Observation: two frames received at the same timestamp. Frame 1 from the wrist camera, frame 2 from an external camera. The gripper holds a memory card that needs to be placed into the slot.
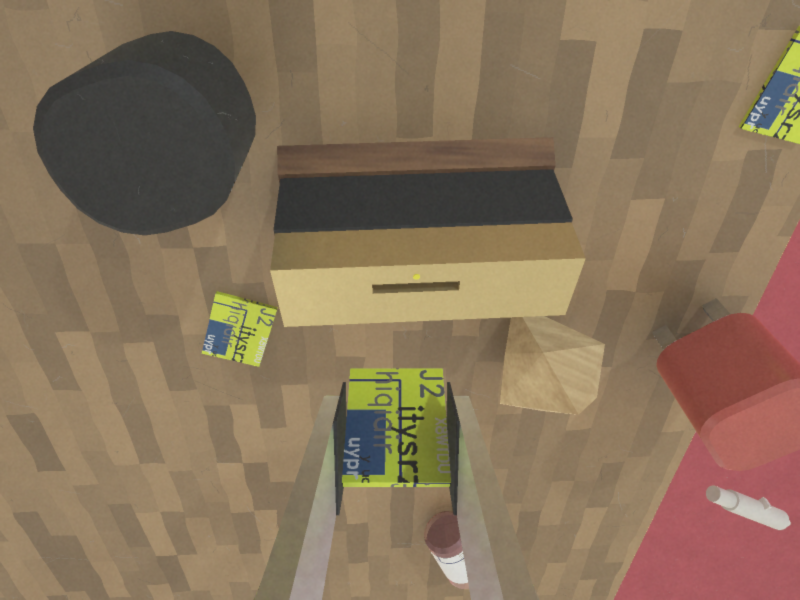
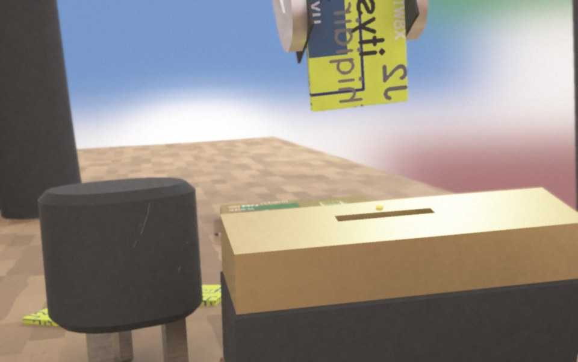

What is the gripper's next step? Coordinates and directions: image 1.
Tilt the memory card's rear end 3 degrees right and 5 degrees farther from the camera, pivoting on its leading end. Move the memory card 7.3 mm right. Then push it straight in.
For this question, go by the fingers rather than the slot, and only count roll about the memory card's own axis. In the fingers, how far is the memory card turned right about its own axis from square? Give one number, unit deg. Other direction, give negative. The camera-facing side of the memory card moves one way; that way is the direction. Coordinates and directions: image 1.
0
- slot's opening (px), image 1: (416, 287)
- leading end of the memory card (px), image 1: (396, 370)
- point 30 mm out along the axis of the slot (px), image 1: (424, 372)
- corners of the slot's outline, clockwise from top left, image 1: (372, 284), (460, 281), (459, 290), (372, 293)
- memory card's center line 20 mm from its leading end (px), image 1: (396, 437)
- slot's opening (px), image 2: (385, 214)
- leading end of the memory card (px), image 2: (359, 105)
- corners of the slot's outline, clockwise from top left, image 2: (334, 215), (430, 207), (435, 213), (338, 221)
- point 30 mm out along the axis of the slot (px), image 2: (388, 100)
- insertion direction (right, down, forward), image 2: [0.01, 0.94, 0.33]
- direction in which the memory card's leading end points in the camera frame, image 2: [0.08, 0.96, 0.27]
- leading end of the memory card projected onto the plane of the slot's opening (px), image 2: (357, 216)
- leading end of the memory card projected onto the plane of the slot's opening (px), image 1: (391, 288)
